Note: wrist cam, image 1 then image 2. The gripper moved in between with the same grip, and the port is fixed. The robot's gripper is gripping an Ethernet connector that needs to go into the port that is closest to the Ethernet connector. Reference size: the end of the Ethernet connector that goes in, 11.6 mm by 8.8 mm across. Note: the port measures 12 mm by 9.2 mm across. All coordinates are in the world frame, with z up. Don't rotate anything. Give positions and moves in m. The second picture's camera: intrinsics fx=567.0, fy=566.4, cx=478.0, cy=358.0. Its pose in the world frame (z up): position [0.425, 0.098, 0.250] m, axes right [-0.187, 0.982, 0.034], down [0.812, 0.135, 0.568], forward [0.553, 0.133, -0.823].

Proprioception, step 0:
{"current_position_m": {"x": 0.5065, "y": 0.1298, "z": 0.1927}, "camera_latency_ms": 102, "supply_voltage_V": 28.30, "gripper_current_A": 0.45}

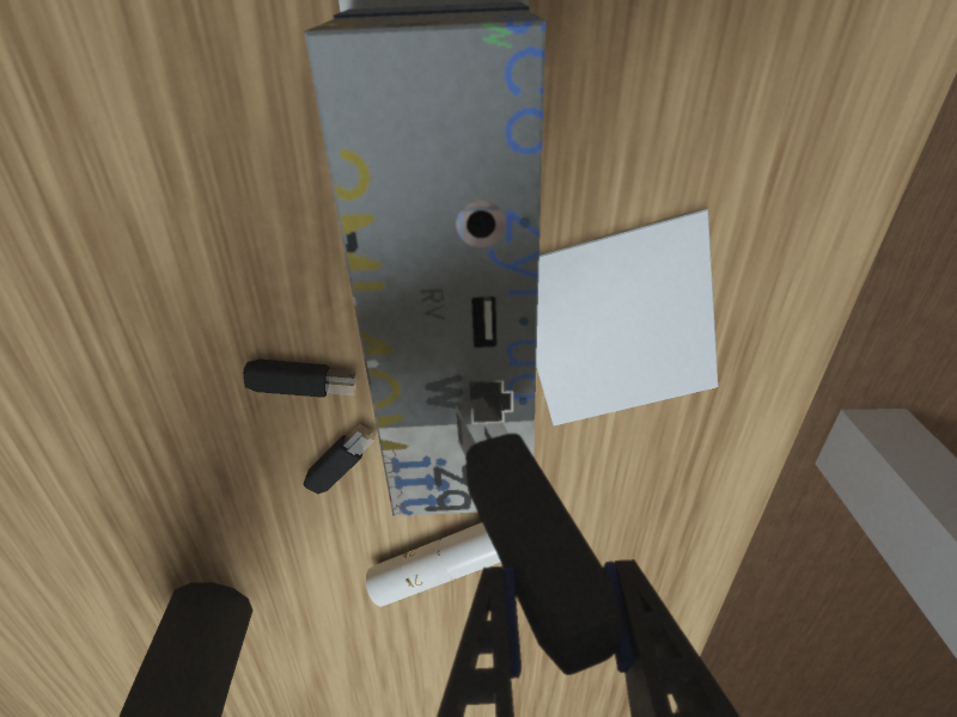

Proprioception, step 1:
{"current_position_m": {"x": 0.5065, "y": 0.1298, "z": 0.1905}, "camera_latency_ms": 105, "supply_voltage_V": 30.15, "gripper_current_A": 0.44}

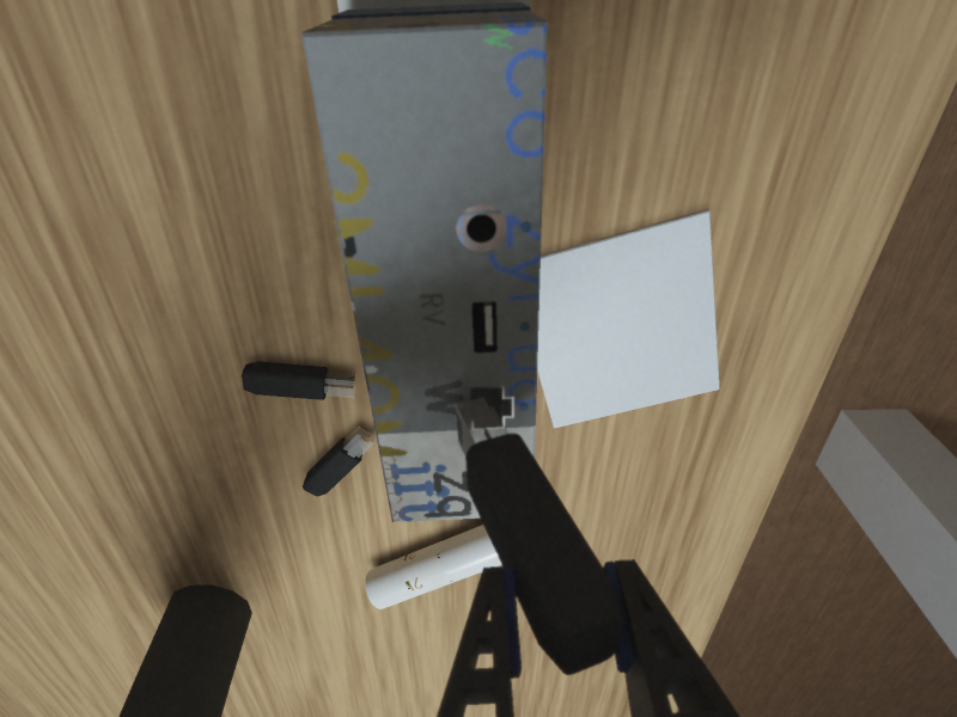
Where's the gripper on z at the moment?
0.1905

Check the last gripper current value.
0.44 A
